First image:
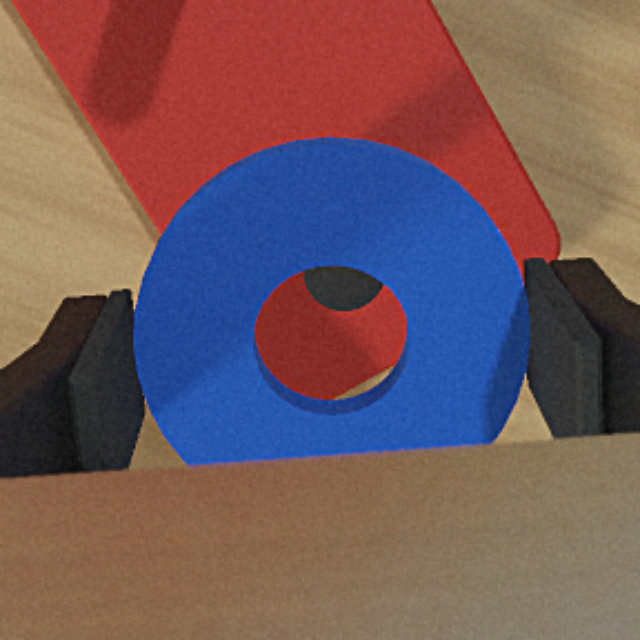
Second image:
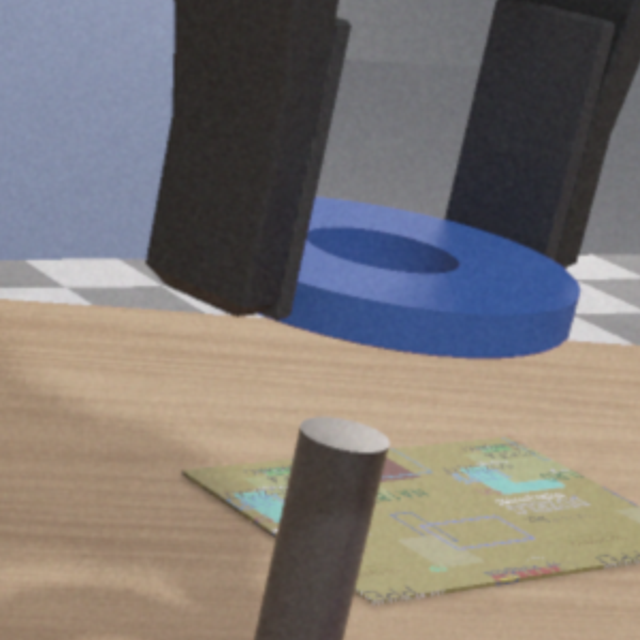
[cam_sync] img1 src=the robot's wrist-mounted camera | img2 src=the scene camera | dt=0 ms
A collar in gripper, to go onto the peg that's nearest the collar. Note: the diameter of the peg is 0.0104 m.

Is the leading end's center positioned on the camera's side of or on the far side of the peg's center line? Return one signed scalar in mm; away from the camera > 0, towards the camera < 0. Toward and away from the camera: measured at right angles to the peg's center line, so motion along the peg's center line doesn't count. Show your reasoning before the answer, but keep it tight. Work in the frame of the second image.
The second image: leading end at (372, 291), peg at (344, 434)
The first image: leading end at (330, 328), peg at (344, 271)
Let g be the gap along the axis, d the offset away from the second image's camera, and s the offset to the right in the second image
s ≈ -0.5 mm
In the second image it looks 16.6 mm out along the axis: 0.94 g + 0.33 d = 16.6
In the first image it looks -2.4 mm across the axis (right is positive): -0.84 d - 0.55 s = -2.4
Solving: g = 16.5 mm, d = 3.2 mm
Answer: 3.2
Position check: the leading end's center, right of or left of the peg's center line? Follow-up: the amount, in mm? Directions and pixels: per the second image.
Left, 0.5 mm
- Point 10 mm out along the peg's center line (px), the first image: (347, 292)
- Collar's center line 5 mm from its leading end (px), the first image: (331, 341)
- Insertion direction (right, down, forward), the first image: [0.01, -0.28, 0.96]
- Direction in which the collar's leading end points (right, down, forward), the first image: [0.01, -0.28, 0.96]
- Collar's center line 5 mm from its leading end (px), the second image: (382, 249)
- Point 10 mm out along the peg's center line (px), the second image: (362, 353)
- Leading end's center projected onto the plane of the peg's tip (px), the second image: (342, 424)
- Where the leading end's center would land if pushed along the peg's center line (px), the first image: (327, 290)
